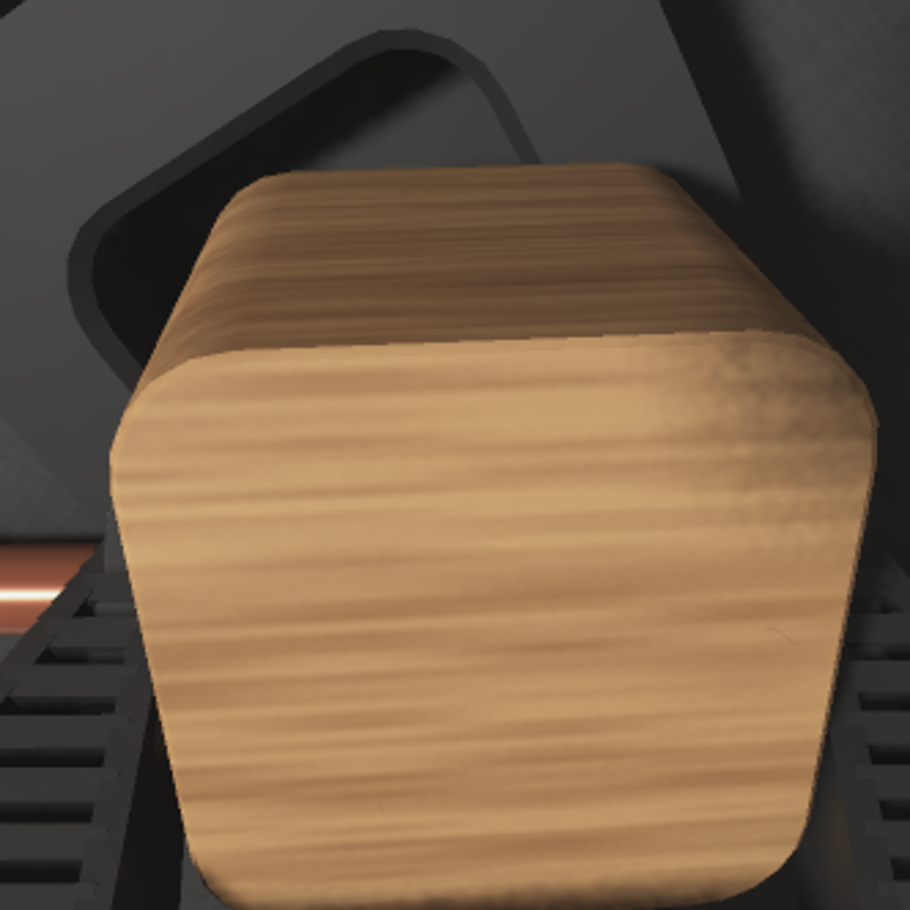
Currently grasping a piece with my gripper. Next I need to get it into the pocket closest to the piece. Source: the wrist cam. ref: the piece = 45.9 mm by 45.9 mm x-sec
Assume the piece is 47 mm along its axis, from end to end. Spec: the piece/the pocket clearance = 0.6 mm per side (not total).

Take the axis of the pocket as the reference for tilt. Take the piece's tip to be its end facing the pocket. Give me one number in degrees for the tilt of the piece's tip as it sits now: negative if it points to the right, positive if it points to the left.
+4°
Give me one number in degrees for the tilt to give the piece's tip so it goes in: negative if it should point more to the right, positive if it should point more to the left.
-4°
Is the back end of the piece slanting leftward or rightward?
It slants rightward.
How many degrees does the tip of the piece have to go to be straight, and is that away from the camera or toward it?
5°, toward the camera
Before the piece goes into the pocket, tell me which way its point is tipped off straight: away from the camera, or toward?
Away
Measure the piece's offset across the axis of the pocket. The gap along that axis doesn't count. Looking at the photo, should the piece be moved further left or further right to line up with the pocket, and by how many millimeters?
Further left, 11.0 mm
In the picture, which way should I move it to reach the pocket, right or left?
left
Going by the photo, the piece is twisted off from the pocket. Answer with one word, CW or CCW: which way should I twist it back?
CCW
